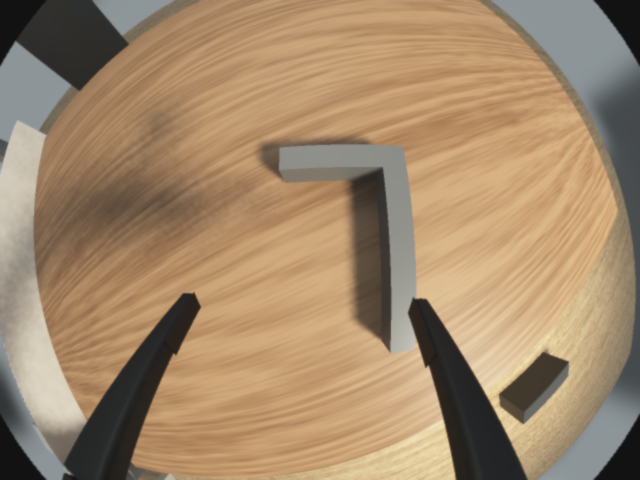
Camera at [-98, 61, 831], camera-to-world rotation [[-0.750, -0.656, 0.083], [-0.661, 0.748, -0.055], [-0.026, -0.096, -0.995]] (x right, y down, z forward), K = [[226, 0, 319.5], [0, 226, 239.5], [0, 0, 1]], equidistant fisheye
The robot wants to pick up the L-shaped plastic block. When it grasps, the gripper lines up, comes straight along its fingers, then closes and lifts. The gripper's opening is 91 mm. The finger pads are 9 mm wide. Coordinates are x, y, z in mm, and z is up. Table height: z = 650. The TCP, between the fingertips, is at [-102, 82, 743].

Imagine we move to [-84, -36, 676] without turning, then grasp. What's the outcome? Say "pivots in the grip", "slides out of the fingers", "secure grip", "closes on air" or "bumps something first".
bumps something first
